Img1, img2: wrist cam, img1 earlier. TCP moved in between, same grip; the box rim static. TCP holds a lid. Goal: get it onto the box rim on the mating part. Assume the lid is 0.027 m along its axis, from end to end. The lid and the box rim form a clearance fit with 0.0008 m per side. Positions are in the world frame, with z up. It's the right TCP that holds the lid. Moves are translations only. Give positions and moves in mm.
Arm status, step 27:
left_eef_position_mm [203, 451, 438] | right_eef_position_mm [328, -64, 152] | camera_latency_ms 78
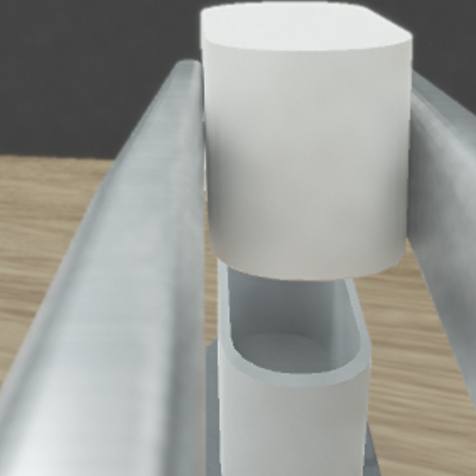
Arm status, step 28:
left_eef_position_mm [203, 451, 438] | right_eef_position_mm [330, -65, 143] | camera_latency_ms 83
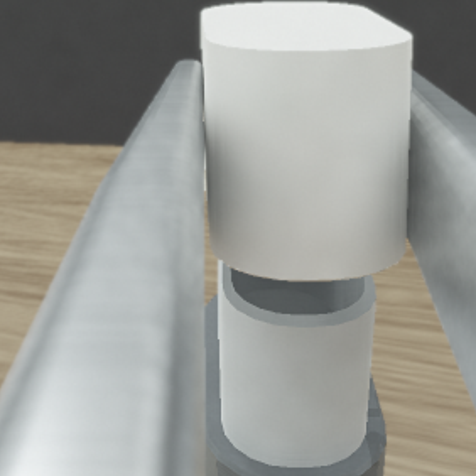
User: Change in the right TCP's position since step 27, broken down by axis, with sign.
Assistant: [2, -1, -9]

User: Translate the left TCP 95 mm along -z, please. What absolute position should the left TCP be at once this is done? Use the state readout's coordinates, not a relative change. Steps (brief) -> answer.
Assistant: Now at [203, 451, 438]
Move by [0, 0, -95]
x: 203 + 0 = 203
y: 451 + 0 = 451
z: 438 - 95 = 343
So: [203, 451, 343]

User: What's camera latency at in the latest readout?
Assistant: 83 ms
